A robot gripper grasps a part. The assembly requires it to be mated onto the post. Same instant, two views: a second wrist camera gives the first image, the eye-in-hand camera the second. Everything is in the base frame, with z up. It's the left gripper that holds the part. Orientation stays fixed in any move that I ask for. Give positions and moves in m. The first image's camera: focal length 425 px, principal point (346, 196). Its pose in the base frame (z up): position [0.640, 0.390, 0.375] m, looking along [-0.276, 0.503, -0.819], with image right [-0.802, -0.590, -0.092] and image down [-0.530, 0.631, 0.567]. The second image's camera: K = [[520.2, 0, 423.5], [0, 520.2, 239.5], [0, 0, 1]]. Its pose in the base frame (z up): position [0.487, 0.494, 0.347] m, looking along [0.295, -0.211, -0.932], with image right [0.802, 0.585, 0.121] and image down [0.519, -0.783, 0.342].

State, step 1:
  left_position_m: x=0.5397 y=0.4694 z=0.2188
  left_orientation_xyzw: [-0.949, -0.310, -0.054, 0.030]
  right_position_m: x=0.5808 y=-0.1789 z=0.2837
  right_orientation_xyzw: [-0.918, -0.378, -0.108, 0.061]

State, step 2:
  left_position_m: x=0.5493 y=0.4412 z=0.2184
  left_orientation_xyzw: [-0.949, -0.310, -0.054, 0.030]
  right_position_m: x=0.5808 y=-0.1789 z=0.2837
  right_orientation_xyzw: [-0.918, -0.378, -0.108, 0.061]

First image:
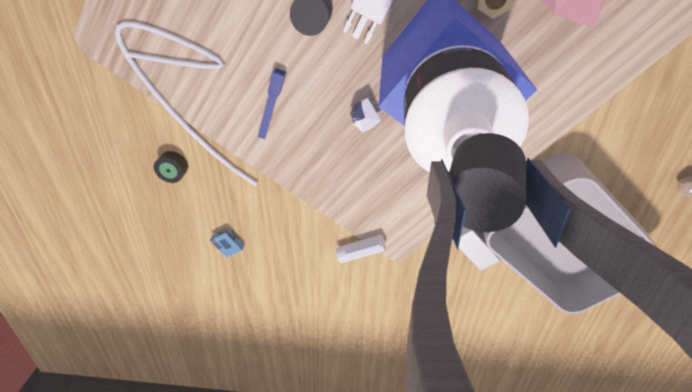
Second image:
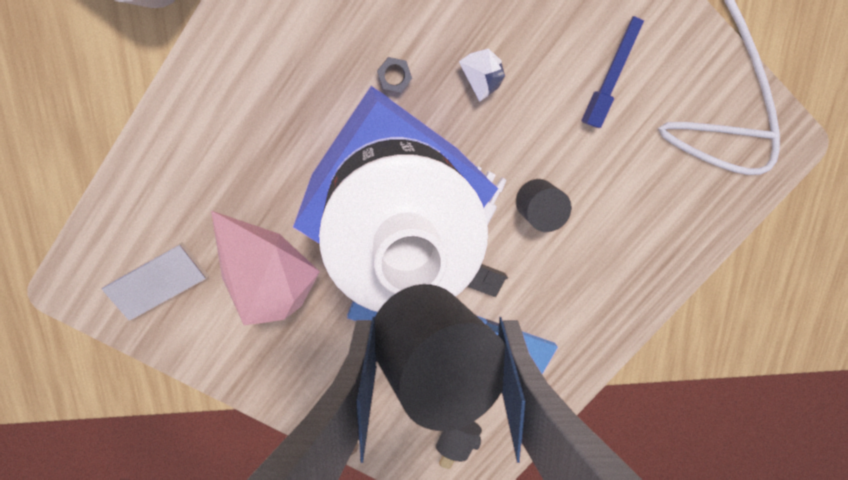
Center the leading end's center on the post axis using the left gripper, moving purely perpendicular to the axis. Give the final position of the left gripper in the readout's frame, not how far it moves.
x=0.5445 y=0.4494 z=0.2184
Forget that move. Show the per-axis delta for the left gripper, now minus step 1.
x=0.0096 y=-0.0282 z=-0.0004
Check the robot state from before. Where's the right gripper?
x=0.5808 y=-0.1789 z=0.2837
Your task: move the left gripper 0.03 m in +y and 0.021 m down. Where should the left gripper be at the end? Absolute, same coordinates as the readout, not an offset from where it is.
x=0.5493 y=0.4712 z=0.1974
